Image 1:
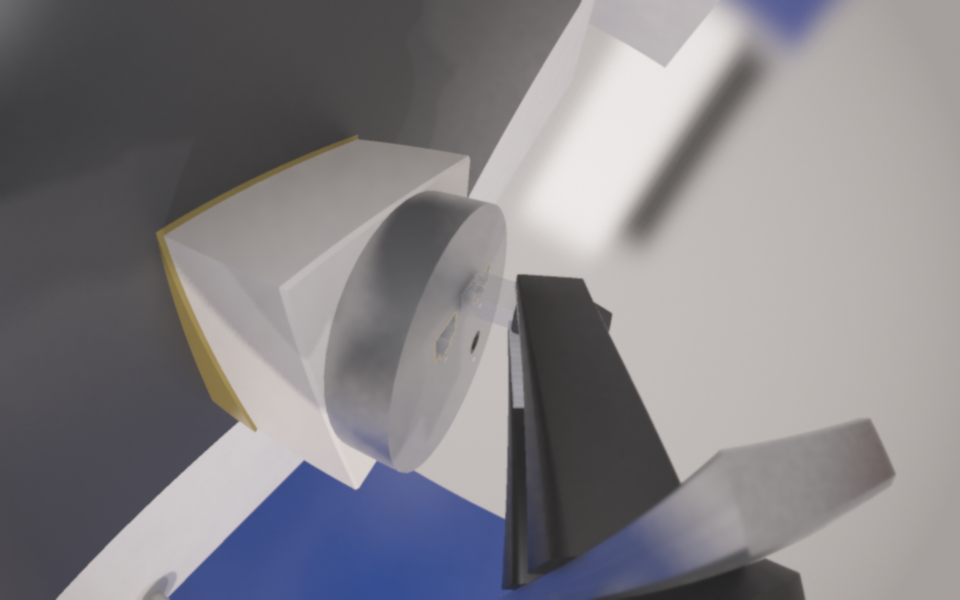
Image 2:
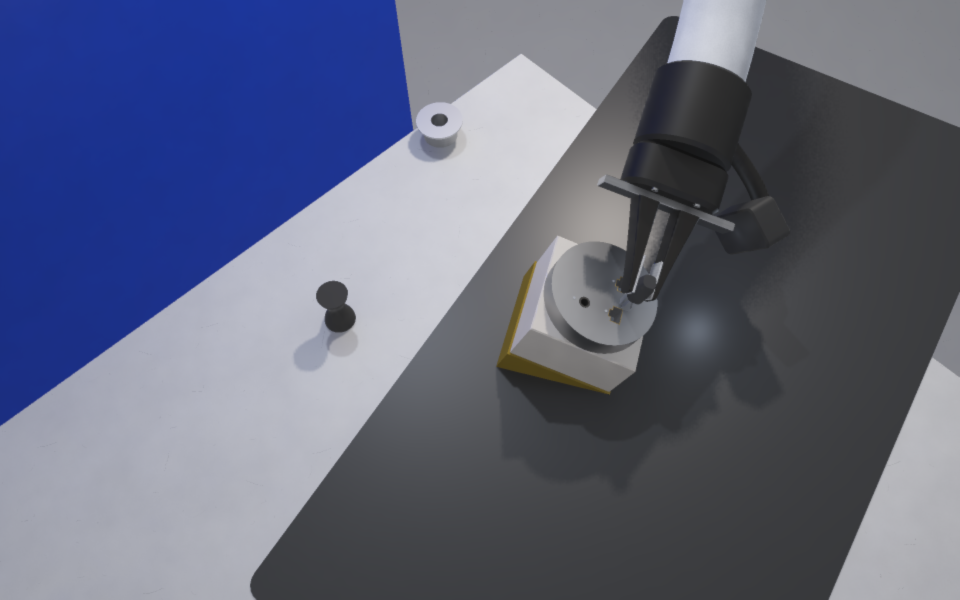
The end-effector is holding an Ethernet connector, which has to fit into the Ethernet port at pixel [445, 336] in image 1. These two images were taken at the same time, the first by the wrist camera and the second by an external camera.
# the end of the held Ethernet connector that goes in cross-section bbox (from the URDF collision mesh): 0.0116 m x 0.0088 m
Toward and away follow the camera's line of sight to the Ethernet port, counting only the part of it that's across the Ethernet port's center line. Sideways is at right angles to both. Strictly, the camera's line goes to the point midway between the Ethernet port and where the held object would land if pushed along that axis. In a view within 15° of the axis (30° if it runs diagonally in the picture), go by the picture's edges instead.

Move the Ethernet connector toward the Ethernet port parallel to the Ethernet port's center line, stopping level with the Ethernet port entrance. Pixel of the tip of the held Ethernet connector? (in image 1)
(468, 290)

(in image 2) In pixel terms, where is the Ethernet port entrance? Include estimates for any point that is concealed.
(623, 285)

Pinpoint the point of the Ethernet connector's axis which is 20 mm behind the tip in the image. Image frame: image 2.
(637, 292)

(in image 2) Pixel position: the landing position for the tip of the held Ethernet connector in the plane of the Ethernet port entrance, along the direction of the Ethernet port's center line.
(626, 304)

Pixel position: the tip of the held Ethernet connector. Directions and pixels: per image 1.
(468, 290)

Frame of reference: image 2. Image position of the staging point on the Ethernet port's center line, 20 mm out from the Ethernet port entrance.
(634, 274)

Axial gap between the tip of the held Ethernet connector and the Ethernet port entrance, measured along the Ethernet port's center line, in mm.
0.2 mm

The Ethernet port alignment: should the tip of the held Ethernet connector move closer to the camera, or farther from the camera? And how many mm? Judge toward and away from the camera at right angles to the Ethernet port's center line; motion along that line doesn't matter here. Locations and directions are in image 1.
7.0 mm closer

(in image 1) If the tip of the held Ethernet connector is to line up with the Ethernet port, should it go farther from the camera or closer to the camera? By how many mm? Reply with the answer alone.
7.0 mm closer

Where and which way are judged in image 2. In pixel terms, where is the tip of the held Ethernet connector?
(626, 303)

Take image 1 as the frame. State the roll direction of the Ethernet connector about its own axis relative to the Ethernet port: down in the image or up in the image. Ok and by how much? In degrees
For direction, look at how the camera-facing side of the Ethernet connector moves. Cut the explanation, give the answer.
3° down

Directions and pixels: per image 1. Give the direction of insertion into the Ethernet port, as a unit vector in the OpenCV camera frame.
[-0.93, -0.29, 0.23]

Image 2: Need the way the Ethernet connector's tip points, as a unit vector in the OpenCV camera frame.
[-0.29, 0.41, 0.87]

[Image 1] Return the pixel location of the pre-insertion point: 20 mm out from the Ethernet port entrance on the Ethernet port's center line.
(517, 361)

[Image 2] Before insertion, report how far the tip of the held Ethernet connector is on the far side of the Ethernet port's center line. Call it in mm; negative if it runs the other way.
-10.4

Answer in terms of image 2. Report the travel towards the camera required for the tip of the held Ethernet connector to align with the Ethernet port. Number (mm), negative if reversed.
-10.4
